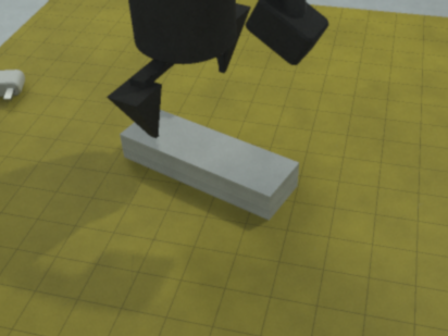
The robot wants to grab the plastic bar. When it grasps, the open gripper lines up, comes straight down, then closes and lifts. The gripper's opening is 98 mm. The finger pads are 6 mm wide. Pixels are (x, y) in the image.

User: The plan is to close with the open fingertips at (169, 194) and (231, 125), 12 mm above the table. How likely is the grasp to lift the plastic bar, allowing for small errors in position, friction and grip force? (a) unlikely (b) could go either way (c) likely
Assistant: c
